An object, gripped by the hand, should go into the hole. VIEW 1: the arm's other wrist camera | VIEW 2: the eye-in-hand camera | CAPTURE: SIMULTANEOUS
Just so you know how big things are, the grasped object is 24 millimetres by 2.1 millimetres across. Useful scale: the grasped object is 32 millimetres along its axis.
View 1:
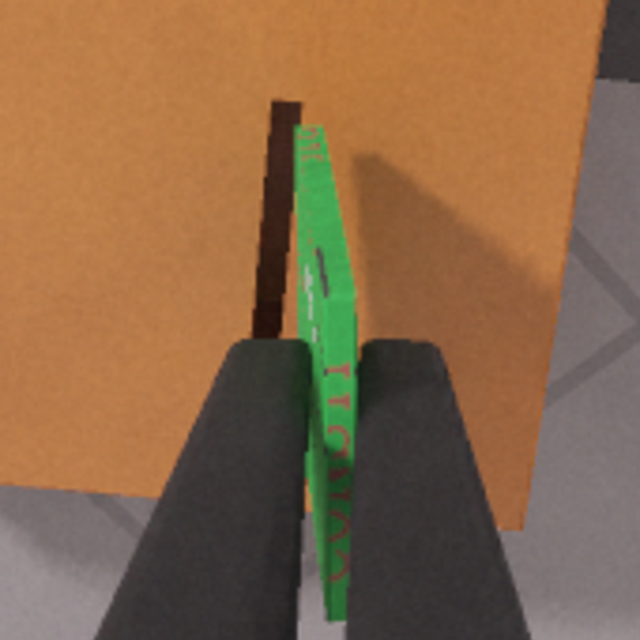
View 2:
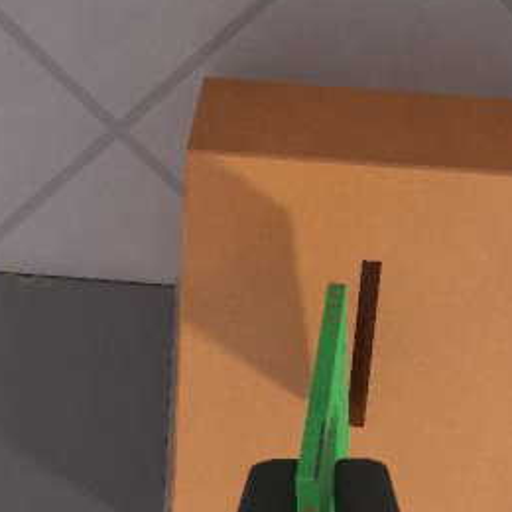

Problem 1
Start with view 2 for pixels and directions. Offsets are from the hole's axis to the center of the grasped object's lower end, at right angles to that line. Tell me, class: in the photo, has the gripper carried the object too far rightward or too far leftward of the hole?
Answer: It has carried it too far leftward.
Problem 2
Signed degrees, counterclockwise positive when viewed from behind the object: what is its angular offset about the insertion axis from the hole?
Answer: +6
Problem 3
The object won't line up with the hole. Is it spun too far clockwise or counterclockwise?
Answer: It's spun 6° too far counterclockwise.
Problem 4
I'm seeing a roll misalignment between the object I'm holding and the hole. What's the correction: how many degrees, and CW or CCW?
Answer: 6° CW
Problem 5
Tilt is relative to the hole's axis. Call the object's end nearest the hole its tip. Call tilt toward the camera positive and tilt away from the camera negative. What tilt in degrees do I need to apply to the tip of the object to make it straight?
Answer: -5°
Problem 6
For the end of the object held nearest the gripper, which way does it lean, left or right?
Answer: left
